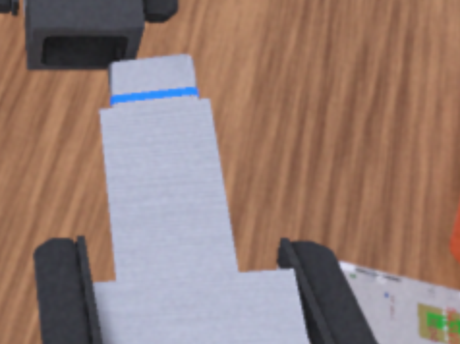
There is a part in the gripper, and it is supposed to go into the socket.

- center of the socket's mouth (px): [84, 51]
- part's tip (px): [151, 70]
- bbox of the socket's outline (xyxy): [40, 35, 130, 65]
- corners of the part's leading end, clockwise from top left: [107, 62], [189, 53], [193, 77], [114, 86]
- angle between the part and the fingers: 32°
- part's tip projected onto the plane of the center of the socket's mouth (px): [148, 47]
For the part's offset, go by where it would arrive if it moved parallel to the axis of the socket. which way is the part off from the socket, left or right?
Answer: right
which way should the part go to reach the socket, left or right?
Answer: left
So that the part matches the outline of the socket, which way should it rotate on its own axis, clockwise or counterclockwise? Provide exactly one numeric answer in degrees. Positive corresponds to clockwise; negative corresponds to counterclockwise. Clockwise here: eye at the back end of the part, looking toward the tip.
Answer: 14
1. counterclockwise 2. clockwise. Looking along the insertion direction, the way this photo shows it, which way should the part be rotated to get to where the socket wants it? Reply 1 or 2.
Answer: 2
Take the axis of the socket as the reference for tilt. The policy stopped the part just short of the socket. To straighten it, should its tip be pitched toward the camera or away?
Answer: Its tip should be pitched away from the camera.
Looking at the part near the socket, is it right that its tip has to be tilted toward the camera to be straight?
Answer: No
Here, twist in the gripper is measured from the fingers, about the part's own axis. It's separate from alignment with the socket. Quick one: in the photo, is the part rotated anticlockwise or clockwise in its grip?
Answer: It's rotated anticlockwise in its grip.
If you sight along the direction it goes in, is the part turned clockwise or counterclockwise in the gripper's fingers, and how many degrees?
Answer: Counterclockwise, 15 degrees
